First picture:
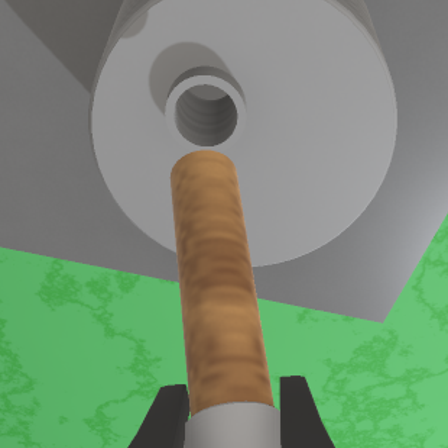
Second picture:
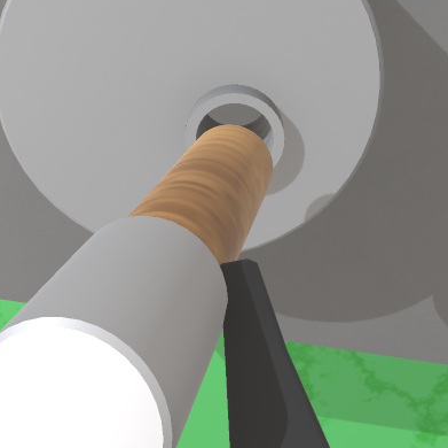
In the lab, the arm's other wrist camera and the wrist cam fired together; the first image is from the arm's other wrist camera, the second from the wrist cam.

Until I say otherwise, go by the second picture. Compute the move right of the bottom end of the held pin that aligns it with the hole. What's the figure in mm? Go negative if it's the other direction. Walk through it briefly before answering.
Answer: Tip at [230, 166], hole at [234, 139]
Gap along the axis ≈ 16.9 mm
Pushed straight in, it lands at [230, 122]
Its miss has a component of 3.9 px left
Scale that way ≈ 6.21 px/mm
Offset = 3.9 / 6.21 = 0.6 mm
So: 0.6
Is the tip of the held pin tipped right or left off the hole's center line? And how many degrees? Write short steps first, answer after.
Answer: Tip at [230, 166]
50 mm back along its center line: [148, 293]
If it were straight, that would be at [228, 395]
The difference has a component of 79.8 px left
At about 10.83 px/mm, that's 79.8 / 10.83 = 7.4 mm
Its rear end leans asin(7.4 / 50) = 9° that way, so its tip points right
So: right, 9°
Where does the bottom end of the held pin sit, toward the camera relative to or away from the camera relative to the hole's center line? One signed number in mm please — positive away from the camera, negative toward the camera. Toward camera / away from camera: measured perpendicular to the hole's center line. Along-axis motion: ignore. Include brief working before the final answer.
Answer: The second picture: tip at [230, 166], hole at [234, 139]
The first picture: tip at [203, 177], hole at [205, 116]
Let g be the gap along the axis, d the offset away from the second picture's camera, and s the offset to the right in the second picture
s ≈ -0.6 mm
In the second picture it looks 3.9 mm out along the axis: 0.39 g + 0.92 d = 3.9
In the first picture it looks 10.2 mm out along the axis: 0.44 g - 0.9 d + 0.02 s = 10.2
Solving: g = 17.1 mm, d = -3.0 mm
So: -3.0
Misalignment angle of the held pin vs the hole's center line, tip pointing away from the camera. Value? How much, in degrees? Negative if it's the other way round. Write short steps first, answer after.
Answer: Tip at [230, 166]
50 mm back along its center line: [148, 293]
If it were straight, that would be at [228, 395]
The difference has a component of 89.8 px toward the camera
At about 9.4 px/mm, that's 89.8 / 9.4 = 9.6 mm
Its rear end leans asin(9.6 / 50) = 11° that way, so its tip points away from the camera
So: 11
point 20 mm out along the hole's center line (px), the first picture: [200, 170]
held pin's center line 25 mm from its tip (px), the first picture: [217, 286]
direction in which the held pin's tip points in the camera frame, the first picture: [-0.11, -0.87, 0.49]
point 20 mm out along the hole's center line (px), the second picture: [234, 195]
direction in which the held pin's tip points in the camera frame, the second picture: [0.23, -0.09, 0.97]
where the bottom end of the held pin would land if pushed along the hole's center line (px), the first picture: [207, 131]
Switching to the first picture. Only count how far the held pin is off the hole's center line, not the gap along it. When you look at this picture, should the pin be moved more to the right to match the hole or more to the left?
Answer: left
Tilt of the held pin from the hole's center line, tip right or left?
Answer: left
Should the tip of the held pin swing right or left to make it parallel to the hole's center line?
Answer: right
